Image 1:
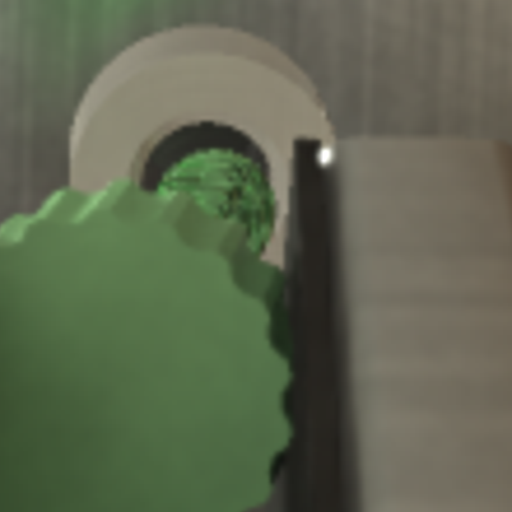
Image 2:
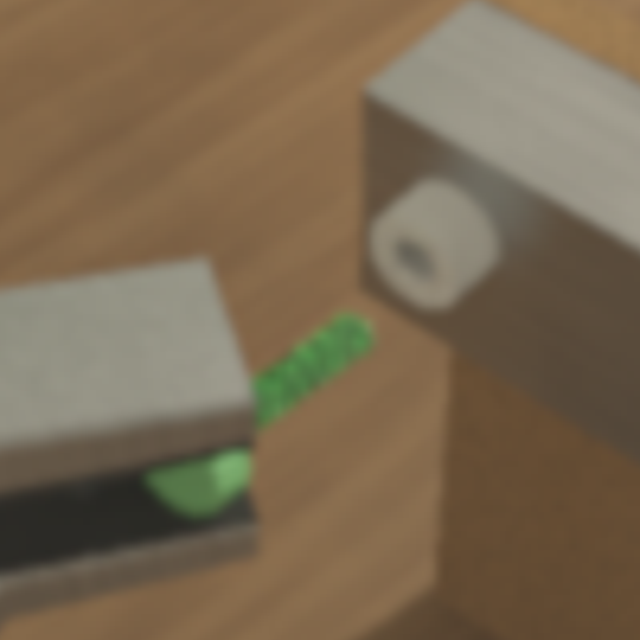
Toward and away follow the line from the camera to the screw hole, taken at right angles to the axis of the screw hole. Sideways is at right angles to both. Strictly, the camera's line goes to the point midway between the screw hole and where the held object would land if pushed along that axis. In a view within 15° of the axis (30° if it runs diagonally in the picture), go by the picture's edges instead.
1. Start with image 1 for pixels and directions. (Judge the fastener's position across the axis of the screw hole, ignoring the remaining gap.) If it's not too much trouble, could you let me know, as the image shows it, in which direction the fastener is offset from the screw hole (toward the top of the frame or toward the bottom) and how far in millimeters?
Toward the top of the frame, 1.8 mm
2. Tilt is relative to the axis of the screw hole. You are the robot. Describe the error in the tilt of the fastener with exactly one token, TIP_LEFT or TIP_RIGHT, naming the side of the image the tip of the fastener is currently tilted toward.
TIP_RIGHT
